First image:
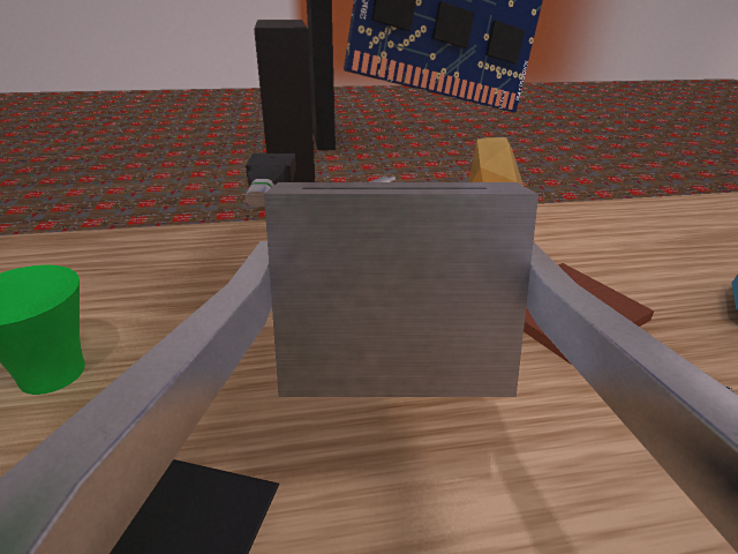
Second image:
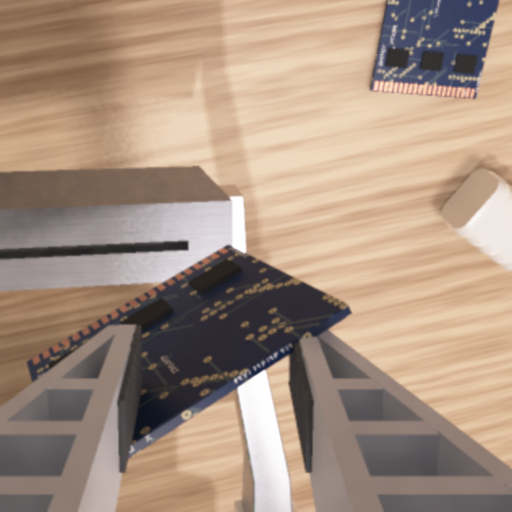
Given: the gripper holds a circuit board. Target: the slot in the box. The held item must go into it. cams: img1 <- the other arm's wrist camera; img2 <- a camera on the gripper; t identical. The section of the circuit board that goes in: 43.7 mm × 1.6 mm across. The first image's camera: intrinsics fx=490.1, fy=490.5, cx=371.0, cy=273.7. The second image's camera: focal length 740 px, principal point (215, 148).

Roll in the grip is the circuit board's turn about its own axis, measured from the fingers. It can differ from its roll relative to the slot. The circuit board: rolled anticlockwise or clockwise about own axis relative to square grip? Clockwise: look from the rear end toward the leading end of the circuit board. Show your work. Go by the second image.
Across its leading end, its midline runs from (29, 364) to (228, 248)
Square in the fingers, that would run from (16, 314) to (238, 294)
So it's rolled about 26° anticlockwise
So: Anticlockwise
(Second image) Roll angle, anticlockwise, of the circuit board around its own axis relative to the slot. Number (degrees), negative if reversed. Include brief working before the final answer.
Across its leading end, its midline runs from (29, 364) to (228, 248)
Matched to the slot, that would run from (16, 316) to (238, 291)
So it's rolled about 25° anticlockwise
So: 25
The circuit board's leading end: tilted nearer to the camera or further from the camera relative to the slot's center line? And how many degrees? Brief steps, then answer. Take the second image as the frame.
Leading end at (133, 303)
30 mm back along its center line: (177, 352)
If it were straight, that would be at (144, 368)
The difference has a component of 10.7 px nearer to the camera
At about 6.26 px/mm, that's 10.7 / 6.26 = 1.7 mm
Its rear end leans asin(1.7 / 30) = 3° that way, so its leading end points further from the camera
So: Further, 3°
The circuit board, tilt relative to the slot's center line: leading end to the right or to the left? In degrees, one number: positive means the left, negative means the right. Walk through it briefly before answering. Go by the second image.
Leading end at (133, 303)
30 mm back along its center line: (177, 352)
If it were straight, that would be at (144, 368)
The difference has a component of 34.7 px to the right
At about 6.6 px/mm, that's 34.7 / 6.6 = 5.3 mm
Its rear end leans asin(5.3 / 30) = 10° that way, so its leading end points to the left
So: 10
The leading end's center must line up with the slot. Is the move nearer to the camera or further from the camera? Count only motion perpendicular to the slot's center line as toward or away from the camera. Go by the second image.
Nearer
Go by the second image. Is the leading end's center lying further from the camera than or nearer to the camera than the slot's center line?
Further
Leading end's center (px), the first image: (437, 93)
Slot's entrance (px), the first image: (394, 188)
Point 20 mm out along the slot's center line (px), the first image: (395, 100)
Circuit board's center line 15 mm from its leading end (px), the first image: (451, 18)
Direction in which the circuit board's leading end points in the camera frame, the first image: [-0.17, 0.95, 0.26]
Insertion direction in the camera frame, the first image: [0.00, 0.95, 0.32]
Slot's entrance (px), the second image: (86, 250)
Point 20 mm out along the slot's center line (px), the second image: (86, 277)
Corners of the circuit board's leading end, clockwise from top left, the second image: (27, 360), (226, 244), (230, 251), (31, 367)
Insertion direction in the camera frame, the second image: [-0.16, -0.12, 0.98]
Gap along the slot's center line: 21.3 mm
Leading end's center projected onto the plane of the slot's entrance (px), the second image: (127, 271)
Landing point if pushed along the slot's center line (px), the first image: (433, 191)
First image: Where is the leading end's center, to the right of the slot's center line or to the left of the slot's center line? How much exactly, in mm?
Right, 9.1 mm
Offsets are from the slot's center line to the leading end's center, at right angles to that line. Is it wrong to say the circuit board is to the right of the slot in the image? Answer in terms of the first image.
No
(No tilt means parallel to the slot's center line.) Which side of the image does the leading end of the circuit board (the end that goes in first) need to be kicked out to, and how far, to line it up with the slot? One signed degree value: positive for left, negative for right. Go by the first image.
-10°
